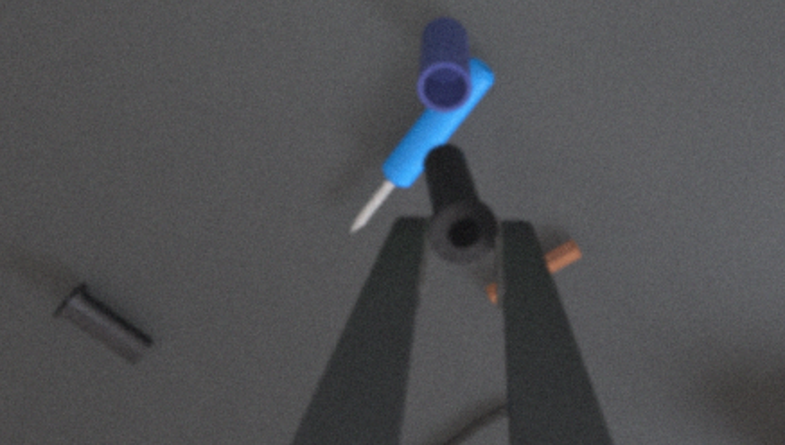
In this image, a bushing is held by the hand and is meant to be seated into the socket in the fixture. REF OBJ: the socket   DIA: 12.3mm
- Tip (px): [444, 163]
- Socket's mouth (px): [445, 88]
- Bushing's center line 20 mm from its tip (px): [455, 203]
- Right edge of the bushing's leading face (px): [466, 161]
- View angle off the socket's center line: 23°
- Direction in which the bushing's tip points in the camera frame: [-0.17, -0.32, 0.93]
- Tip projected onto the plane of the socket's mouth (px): [444, 103]
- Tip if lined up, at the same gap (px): [445, 146]
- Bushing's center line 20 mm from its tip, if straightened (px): [444, 207]
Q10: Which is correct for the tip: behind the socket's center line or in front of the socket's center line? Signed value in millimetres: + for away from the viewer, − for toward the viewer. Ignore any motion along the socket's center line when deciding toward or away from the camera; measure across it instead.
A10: 5
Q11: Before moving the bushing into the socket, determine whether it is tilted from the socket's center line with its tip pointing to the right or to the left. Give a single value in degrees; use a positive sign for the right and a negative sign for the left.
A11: -7
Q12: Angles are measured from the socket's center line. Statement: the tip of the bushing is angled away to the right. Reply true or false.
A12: false
